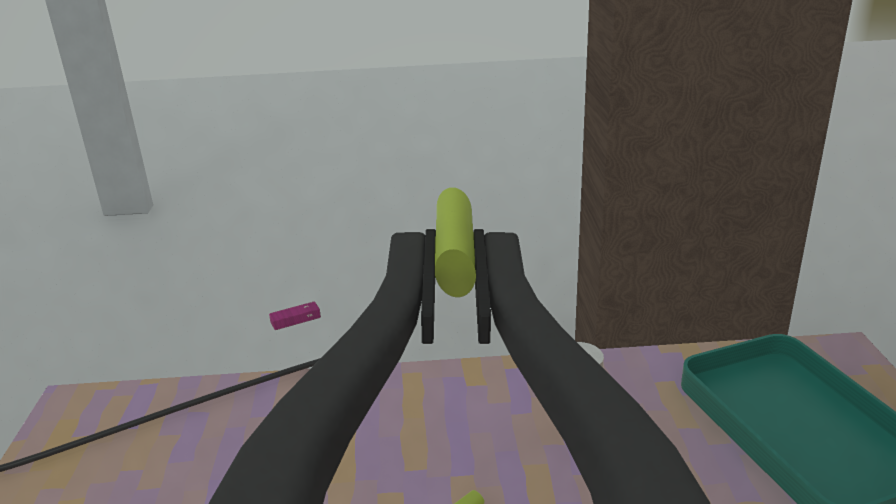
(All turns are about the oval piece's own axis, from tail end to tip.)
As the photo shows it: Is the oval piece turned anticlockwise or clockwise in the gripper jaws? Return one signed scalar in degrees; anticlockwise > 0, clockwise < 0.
10.2

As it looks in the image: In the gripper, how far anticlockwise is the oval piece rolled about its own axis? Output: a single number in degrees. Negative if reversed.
10.2

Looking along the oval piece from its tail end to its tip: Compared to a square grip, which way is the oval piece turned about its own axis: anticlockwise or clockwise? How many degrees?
anticlockwise, 10.2°

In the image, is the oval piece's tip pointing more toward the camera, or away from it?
away
